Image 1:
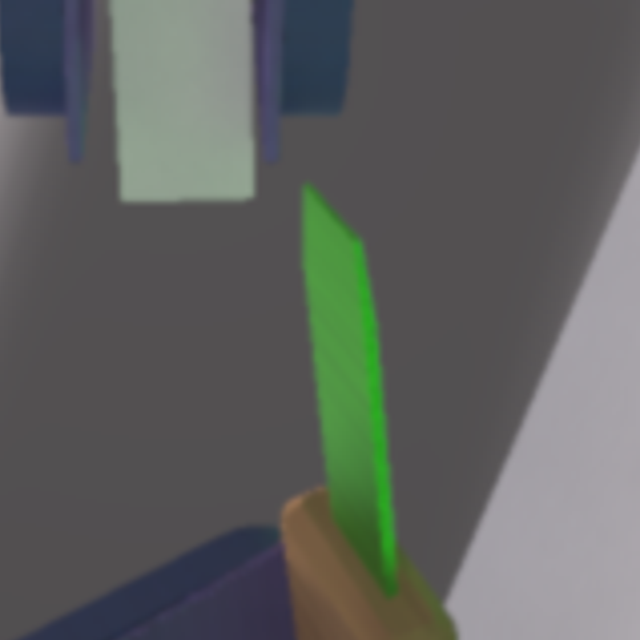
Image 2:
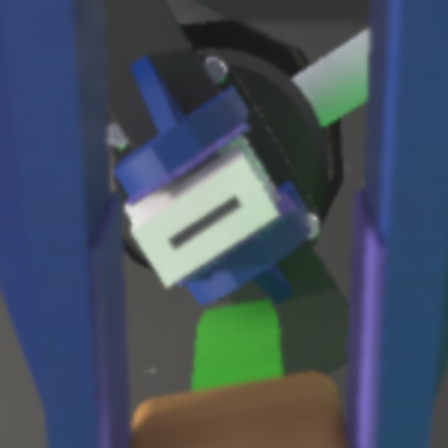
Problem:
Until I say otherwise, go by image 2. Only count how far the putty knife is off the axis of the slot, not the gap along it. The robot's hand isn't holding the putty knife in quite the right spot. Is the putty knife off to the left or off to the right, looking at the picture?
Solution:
It's off to the right.
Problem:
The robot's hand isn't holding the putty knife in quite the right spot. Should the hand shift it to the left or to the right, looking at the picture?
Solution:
It should shift it to the left.
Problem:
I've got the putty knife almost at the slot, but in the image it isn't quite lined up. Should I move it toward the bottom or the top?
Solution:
top
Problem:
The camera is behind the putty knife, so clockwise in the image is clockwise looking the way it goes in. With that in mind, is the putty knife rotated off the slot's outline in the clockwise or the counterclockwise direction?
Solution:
It's rotated off in the clockwise direction.
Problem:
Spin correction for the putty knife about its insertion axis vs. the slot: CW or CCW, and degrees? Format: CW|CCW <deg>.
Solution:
CCW 22
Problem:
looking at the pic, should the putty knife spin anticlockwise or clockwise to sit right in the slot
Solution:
anticlockwise
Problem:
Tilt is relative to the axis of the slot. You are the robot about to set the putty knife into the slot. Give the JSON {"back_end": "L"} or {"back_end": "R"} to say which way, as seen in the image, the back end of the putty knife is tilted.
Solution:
{"back_end": "L"}
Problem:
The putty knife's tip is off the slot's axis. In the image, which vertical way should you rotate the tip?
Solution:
Down
